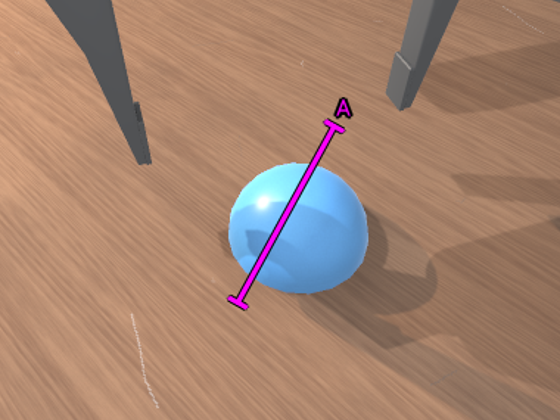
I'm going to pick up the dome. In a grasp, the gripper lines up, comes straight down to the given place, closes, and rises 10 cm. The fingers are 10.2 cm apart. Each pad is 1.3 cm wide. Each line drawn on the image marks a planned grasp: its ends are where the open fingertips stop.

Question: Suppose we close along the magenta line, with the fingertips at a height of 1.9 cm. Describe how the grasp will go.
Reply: It slips out of the fingers as they lift.
